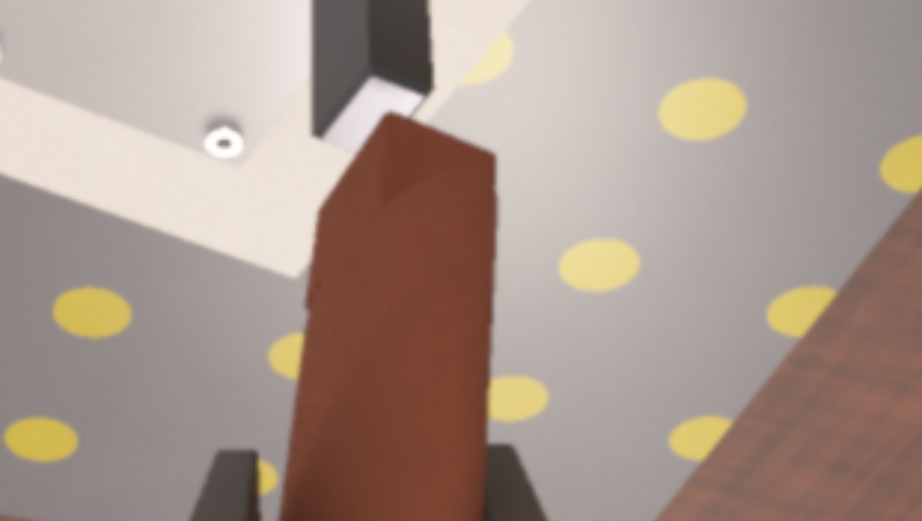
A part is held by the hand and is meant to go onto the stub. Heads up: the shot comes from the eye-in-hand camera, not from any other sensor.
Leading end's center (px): (405, 183)
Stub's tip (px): (372, 118)
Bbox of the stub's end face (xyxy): [321, 76, 423, 159]
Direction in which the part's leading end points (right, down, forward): [0.10, -0.68, 0.73]
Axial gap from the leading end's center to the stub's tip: 12.0 mm
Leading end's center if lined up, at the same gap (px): (374, 199)
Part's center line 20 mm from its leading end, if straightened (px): (412, 331)
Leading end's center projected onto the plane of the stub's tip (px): (402, 103)
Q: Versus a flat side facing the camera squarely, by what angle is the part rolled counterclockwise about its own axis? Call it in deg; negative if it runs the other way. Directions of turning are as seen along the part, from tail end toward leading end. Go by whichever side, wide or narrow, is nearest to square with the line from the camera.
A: -22.7
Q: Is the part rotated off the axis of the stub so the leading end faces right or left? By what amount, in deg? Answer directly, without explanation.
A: 5.6° right
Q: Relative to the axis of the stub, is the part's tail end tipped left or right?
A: Left
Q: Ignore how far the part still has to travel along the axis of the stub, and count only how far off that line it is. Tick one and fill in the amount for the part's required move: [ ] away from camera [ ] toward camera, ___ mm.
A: Away from camera, 2.3 mm
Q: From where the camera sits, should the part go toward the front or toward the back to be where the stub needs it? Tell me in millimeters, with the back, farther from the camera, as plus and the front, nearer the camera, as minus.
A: +2.3 mm
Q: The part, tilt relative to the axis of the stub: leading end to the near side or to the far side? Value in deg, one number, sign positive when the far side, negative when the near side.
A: 3.0
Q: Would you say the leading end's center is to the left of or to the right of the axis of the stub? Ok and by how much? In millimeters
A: 3.4 mm right
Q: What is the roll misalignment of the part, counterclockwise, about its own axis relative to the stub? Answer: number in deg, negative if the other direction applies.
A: 4.3
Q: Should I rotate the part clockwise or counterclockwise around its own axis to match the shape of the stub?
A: Clockwise
